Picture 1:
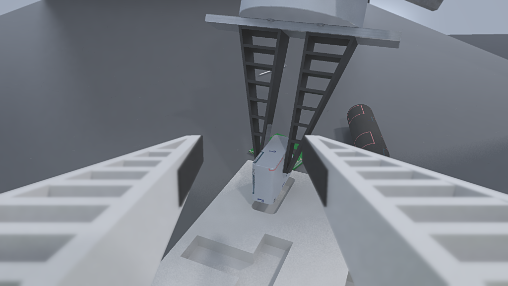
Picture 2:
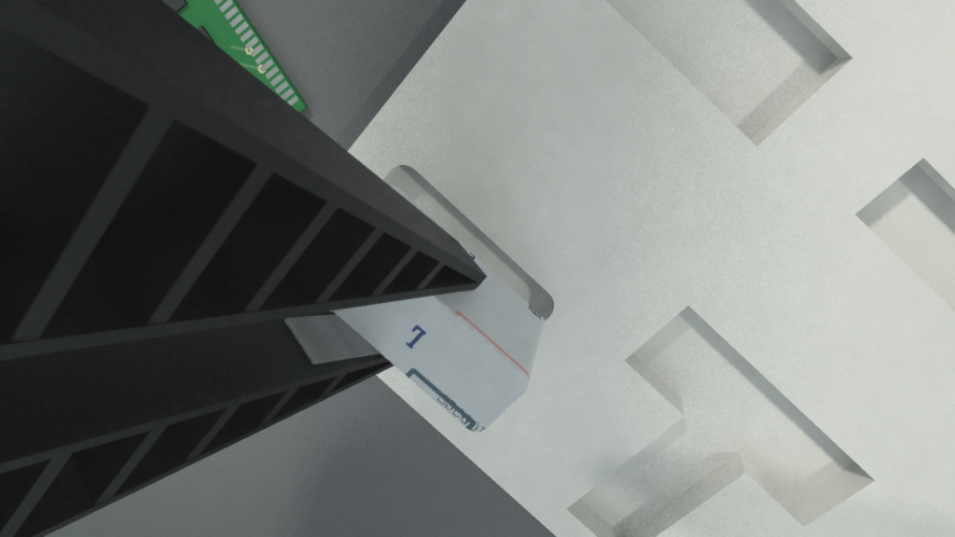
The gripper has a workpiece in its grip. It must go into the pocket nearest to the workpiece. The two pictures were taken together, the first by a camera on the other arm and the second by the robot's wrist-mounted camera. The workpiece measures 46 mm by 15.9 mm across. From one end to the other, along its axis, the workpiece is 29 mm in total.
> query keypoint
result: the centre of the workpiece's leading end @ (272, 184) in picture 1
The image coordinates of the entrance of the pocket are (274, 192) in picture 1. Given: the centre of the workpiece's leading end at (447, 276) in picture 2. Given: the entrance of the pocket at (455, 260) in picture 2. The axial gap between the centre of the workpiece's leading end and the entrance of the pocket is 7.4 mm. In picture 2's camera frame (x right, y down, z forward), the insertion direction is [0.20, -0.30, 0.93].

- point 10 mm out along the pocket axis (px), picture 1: (274, 181)
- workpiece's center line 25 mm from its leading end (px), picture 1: (274, 155)
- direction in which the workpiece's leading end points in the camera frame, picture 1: [-0.01, 0.88, 0.48]
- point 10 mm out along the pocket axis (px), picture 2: (445, 273)
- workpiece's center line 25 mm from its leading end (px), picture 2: (415, 318)
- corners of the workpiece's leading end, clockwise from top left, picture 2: (390, 179), (550, 321), (502, 368), (348, 232)
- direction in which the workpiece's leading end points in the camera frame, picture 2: [0.20, -0.30, 0.93]
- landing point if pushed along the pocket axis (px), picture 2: (455, 266)
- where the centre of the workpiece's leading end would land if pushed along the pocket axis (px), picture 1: (272, 192)

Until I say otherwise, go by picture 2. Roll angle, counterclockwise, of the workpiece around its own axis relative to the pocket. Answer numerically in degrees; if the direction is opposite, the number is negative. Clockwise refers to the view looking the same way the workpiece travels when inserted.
1

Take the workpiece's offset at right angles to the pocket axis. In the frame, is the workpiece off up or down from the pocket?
down

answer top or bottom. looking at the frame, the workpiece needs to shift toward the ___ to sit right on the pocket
top

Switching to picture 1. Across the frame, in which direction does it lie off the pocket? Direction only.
left

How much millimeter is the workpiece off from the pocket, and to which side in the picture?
1 mm to the left
